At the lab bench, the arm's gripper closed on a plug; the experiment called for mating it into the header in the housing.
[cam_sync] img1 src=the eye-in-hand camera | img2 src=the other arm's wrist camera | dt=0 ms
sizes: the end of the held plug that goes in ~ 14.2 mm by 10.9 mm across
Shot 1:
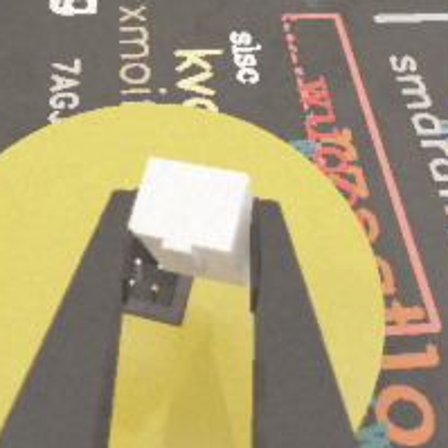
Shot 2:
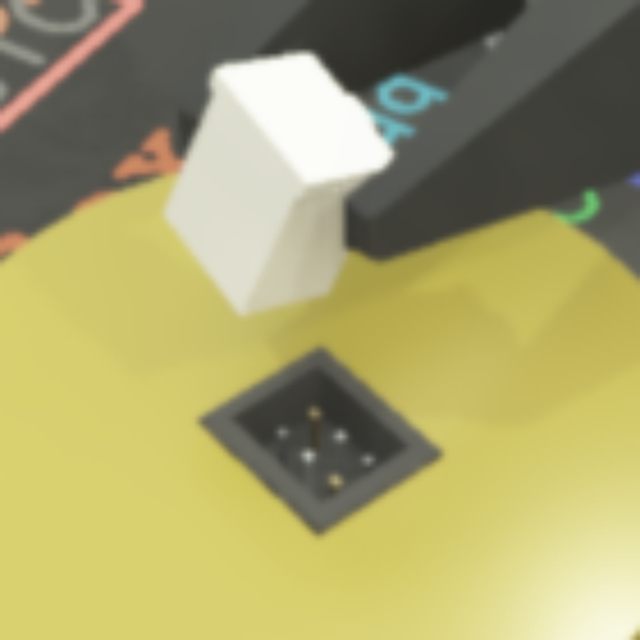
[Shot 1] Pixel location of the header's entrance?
(138,267)
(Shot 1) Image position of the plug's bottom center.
(214,245)
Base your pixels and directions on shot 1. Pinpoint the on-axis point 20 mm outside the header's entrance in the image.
(138,197)
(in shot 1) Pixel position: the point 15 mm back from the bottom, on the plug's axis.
(193,211)
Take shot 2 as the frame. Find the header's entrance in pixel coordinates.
(319,432)
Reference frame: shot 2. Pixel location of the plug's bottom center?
(244,256)
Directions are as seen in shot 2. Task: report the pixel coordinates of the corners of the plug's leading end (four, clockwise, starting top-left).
(162,216), (249,198), (326,295), (239,317)
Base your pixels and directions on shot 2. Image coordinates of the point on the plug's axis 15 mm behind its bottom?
(295,145)
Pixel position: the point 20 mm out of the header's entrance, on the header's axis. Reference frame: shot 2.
(316,290)
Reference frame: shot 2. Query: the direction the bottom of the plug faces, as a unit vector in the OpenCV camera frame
[-0.39, 0.67, 0.63]
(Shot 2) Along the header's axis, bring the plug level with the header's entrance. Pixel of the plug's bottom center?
(249,352)
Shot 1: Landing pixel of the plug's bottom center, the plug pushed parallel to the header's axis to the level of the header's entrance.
(210,292)
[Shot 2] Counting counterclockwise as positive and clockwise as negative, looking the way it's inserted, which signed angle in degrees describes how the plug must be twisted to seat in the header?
4°
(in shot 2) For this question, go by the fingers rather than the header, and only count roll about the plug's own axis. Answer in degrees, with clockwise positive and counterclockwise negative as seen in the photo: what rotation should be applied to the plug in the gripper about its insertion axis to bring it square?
-12°
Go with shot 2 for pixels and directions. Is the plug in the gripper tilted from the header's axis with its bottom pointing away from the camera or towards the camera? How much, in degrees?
Towards, 1 degree
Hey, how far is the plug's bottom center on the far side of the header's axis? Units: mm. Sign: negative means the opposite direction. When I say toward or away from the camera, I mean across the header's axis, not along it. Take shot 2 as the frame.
+11
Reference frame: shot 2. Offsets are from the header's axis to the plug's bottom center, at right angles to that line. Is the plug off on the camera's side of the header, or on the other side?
the other side
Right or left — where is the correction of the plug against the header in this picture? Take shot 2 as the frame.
Right
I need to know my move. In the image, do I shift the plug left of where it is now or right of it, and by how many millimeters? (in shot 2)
Right of it, 7 mm
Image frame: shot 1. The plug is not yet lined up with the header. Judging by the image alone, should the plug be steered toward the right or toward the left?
Toward the left
